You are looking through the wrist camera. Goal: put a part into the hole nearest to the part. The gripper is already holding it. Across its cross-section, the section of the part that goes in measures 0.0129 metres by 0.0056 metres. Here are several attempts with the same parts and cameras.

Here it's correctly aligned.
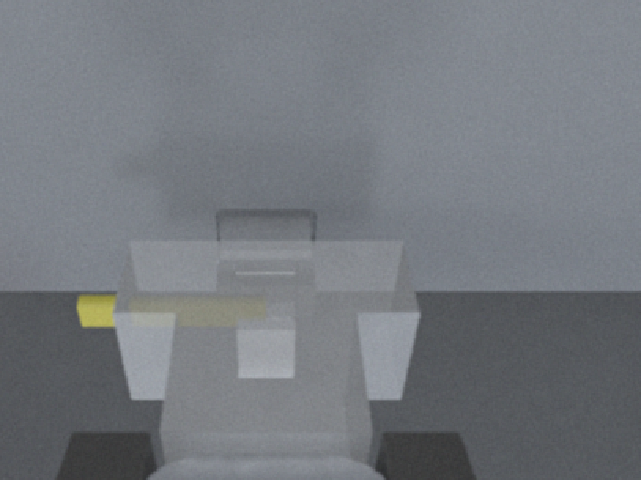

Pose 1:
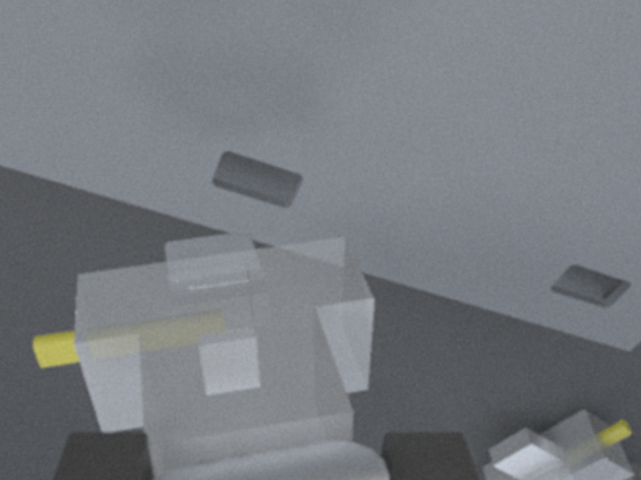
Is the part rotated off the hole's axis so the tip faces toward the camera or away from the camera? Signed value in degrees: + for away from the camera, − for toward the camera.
5.0
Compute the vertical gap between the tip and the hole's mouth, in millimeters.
19.5 mm
